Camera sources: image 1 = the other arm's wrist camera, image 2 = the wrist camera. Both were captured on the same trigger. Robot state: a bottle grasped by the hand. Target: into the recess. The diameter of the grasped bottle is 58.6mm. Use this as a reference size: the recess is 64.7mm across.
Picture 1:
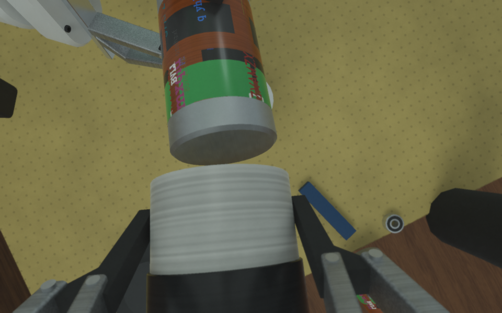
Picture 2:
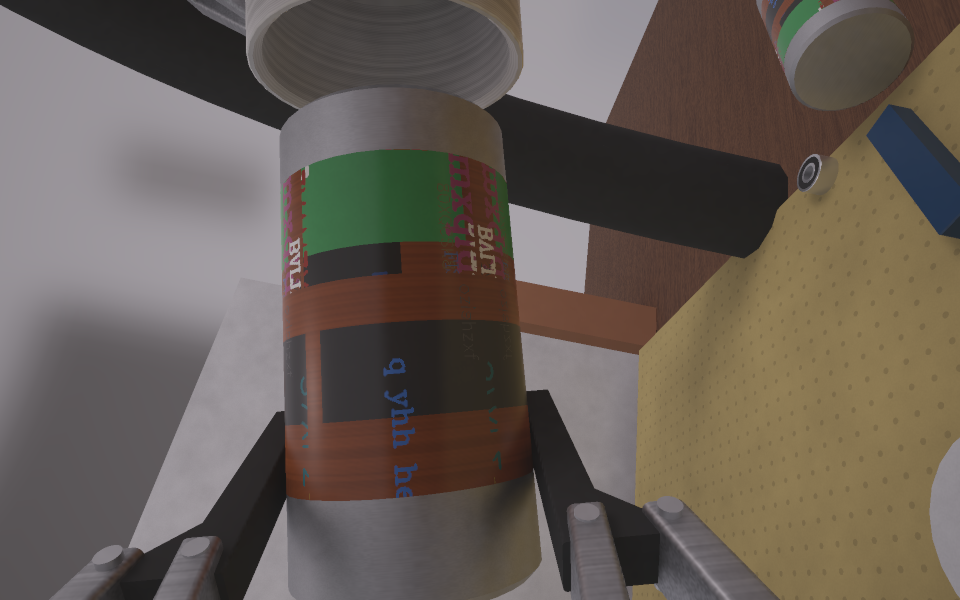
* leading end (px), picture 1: (225, 150)
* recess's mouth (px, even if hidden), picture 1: (221, 181)
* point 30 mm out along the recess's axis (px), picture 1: (218, 129)
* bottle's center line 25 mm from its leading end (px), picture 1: (219, 109)
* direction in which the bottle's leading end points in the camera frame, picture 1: [0.16, 0.94, -0.29]
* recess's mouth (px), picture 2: (390, 73)
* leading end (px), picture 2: (393, 140)
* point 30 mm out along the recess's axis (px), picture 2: (395, 182)
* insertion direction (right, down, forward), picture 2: [-0.06, -0.99, 0.10]
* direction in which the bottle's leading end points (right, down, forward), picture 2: [-0.08, -0.98, 0.17]
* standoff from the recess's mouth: 17 mm
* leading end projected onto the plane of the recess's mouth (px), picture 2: (391, 79)
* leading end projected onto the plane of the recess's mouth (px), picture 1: (227, 180)

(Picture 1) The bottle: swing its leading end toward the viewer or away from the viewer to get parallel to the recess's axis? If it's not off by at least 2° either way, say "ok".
ok

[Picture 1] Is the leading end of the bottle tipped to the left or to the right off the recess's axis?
right

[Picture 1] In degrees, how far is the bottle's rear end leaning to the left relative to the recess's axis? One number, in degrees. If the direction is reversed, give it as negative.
4
